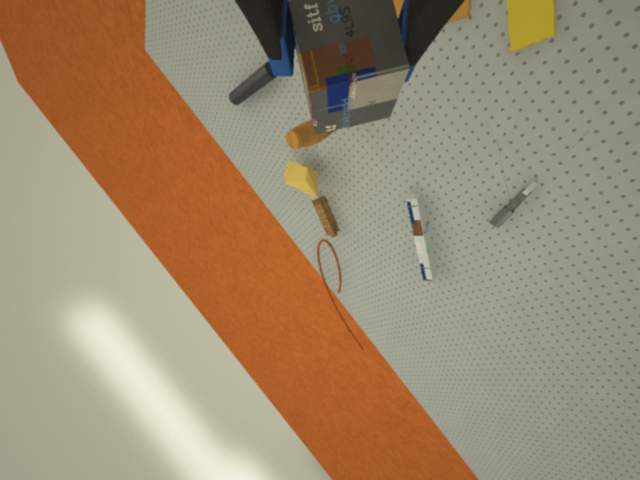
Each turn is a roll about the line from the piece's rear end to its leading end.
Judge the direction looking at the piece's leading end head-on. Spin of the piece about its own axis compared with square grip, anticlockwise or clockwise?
Clockwise

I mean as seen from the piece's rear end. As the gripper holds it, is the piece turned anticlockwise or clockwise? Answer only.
Anticlockwise

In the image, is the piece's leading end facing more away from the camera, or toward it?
Away

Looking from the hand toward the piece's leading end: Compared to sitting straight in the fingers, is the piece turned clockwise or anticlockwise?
Anticlockwise
